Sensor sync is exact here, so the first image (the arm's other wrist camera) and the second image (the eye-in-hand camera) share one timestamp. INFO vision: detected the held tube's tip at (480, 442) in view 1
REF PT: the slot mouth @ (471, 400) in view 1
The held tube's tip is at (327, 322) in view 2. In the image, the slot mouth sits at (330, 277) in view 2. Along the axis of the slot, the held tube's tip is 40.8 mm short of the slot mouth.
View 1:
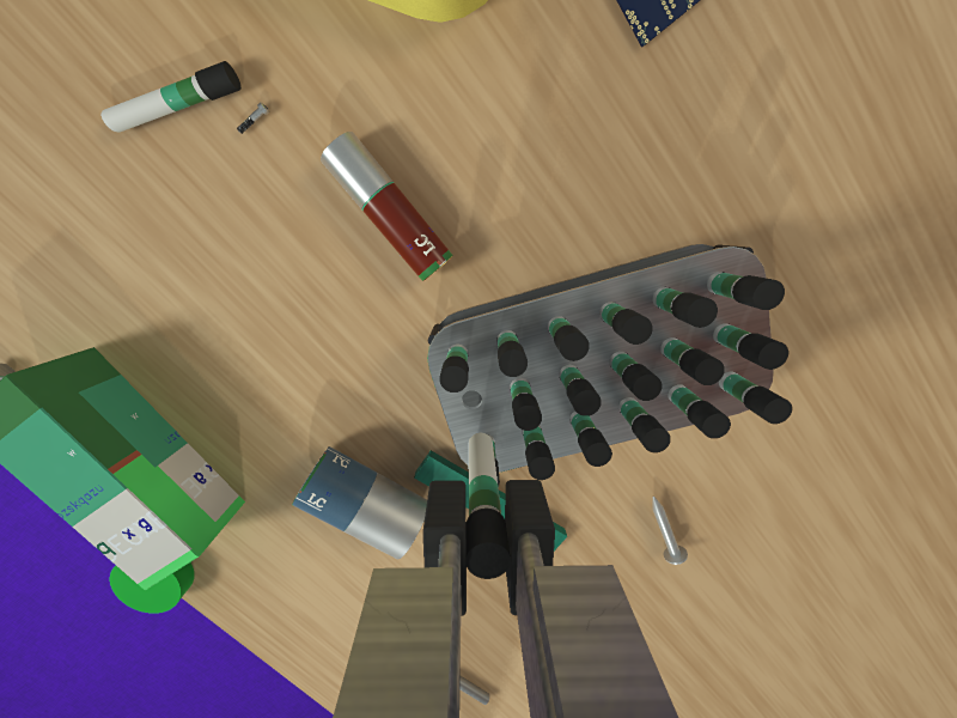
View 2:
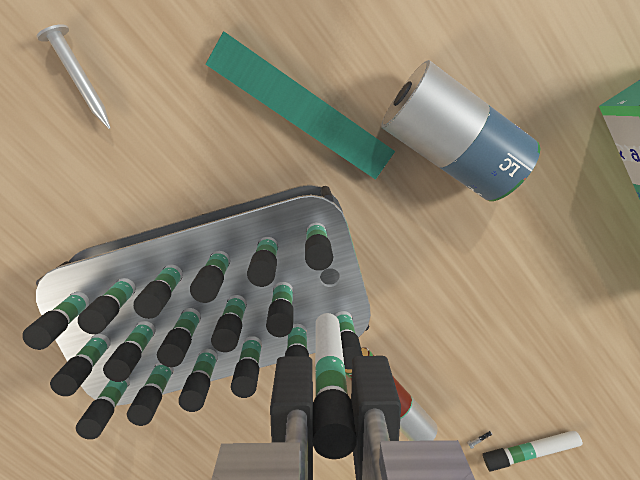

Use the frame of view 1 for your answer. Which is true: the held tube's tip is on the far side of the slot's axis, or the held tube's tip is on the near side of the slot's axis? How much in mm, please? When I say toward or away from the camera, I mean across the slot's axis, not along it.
Near side, 0.7 mm

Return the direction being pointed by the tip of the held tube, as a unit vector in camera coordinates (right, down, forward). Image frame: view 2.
[-0.01, -0.30, 0.95]

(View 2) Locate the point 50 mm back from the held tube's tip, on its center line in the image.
(333, 419)

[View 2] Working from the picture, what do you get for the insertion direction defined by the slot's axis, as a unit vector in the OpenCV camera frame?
[-0.04, -0.30, 0.95]

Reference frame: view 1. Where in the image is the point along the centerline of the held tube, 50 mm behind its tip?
(486, 539)

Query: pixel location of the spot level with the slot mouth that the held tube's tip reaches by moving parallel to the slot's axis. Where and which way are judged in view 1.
(479, 398)

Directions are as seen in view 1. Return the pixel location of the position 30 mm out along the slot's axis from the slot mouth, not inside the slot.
(470, 430)

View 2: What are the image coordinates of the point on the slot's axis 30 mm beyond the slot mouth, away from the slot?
(334, 307)

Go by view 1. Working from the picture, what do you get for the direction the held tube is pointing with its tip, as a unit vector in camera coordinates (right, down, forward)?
[-0.01, -0.30, 0.95]

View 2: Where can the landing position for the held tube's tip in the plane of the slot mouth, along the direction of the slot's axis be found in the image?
(322, 279)

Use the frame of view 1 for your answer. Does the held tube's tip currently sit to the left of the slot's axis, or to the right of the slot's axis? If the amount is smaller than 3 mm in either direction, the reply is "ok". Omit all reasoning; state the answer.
Right

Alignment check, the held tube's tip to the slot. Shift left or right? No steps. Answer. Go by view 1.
Left

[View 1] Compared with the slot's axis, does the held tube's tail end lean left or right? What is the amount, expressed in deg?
Right, 1 degree

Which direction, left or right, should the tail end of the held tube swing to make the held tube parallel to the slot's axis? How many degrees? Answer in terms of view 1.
Left, 1 degree

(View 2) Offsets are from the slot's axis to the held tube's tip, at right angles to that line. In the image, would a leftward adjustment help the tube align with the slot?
No

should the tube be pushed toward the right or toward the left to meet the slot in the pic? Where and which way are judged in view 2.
toward the right
